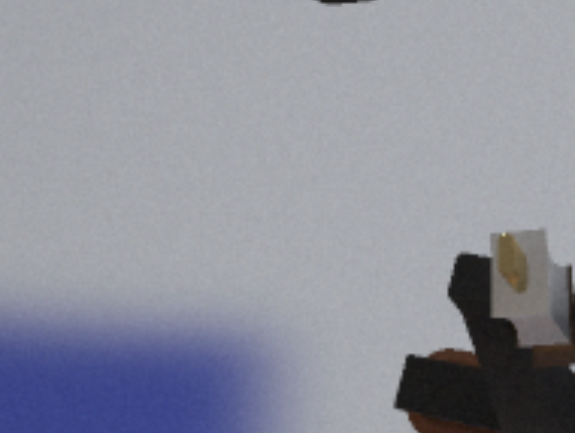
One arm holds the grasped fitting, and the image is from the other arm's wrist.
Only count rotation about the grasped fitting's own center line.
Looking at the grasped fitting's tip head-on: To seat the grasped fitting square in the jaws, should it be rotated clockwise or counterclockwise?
clockwise
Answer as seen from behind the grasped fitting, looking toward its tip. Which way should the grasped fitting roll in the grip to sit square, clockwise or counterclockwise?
counterclockwise
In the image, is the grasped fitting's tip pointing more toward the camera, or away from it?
toward
